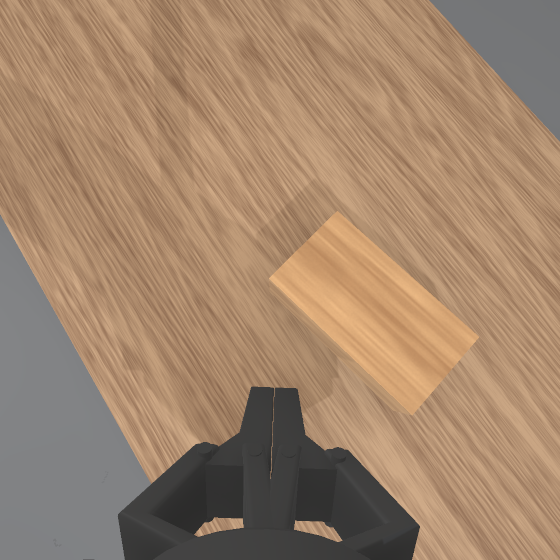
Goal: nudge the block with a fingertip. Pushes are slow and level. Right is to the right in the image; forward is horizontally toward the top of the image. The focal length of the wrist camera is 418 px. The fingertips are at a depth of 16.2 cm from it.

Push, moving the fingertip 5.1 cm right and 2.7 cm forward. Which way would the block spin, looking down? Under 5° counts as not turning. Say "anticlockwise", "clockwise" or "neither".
anticlockwise

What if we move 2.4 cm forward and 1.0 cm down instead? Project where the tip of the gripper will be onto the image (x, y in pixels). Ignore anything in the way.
(273, 349)
